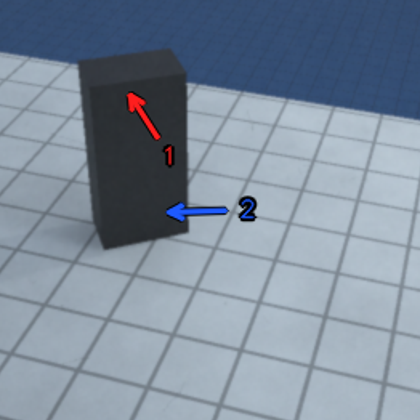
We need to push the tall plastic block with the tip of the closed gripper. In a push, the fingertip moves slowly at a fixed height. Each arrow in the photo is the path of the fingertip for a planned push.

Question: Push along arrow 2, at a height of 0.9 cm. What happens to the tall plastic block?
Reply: It slides along with almost no turn.
